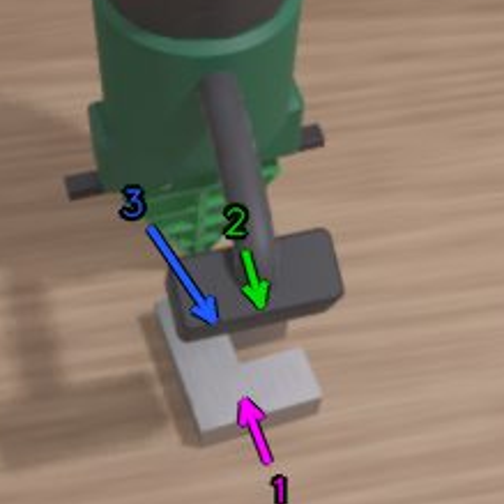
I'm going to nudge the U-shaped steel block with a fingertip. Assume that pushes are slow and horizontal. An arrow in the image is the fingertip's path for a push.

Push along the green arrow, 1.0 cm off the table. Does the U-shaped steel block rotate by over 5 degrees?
Yes
